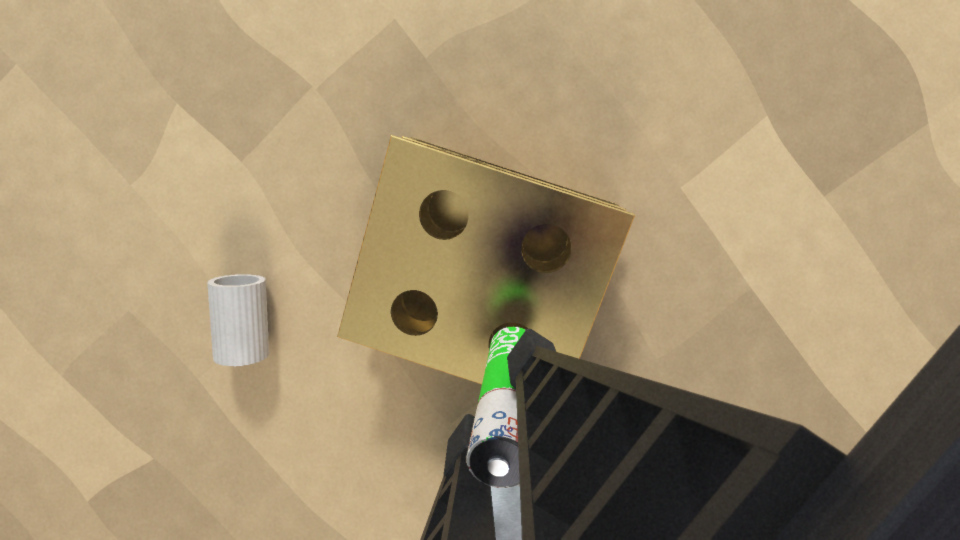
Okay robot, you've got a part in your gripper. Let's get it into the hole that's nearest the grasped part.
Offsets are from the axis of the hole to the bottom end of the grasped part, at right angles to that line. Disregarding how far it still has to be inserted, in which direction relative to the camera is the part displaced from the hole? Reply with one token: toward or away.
toward
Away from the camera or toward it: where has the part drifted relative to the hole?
Toward it
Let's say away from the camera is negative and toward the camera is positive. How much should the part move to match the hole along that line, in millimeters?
-5 mm
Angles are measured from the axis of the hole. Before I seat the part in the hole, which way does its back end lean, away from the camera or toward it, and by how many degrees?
Away from the camera, by 10 degrees.
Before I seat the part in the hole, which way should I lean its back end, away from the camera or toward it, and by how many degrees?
Toward the camera, by 10 degrees.
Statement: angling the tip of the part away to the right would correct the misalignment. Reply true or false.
false
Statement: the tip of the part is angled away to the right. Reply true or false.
true
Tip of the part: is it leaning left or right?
Right.
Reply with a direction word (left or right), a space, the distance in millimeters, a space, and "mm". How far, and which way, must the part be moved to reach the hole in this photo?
left 1 mm
